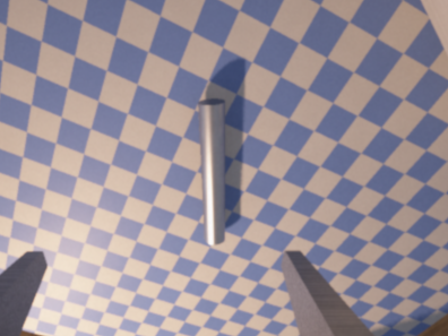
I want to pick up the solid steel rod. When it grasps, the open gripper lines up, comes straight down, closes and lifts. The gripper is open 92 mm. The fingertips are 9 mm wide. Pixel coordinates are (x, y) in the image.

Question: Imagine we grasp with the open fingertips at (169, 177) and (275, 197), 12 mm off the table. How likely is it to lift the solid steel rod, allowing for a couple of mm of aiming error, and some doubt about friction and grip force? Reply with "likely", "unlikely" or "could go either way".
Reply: could go either way
